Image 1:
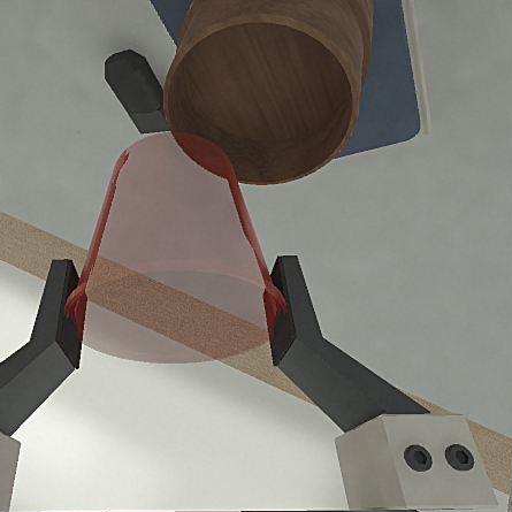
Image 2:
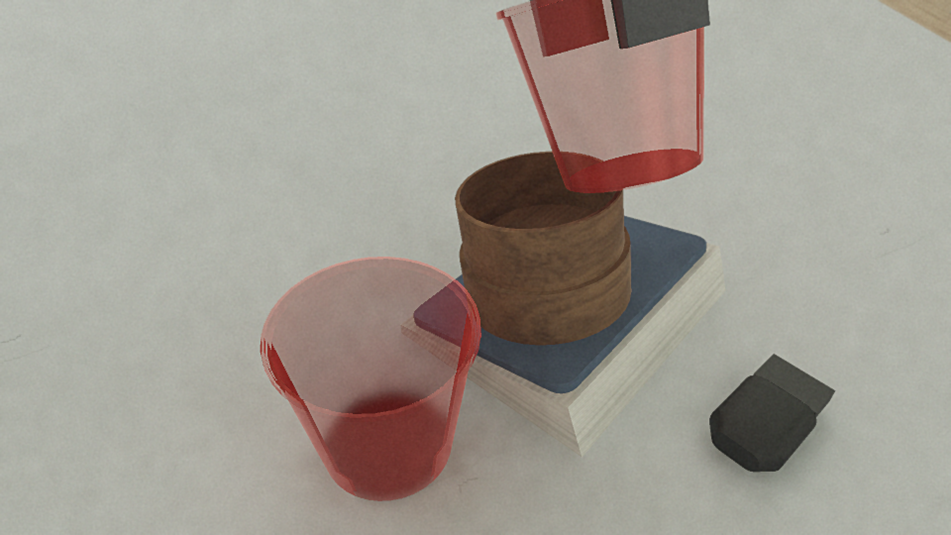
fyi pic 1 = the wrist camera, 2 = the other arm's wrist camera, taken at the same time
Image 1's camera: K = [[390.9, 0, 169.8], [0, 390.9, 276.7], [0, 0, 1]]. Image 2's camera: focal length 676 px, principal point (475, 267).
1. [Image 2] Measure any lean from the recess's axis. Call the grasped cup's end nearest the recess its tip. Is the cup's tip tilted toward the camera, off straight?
Yes.
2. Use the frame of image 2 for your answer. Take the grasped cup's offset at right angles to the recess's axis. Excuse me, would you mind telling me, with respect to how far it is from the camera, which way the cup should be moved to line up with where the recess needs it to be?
Farther from the camera
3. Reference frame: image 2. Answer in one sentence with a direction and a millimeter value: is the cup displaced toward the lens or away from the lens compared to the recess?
It is displaced 12.2 mm toward the lens.
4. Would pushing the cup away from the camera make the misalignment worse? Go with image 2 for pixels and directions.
No
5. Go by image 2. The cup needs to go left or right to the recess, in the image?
Left
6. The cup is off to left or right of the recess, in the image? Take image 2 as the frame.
Right
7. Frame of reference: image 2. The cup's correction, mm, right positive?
-30.2 mm
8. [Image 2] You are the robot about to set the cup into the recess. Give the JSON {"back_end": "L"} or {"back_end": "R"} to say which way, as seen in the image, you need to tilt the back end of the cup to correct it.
{"back_end": "R"}
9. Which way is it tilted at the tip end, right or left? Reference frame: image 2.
right
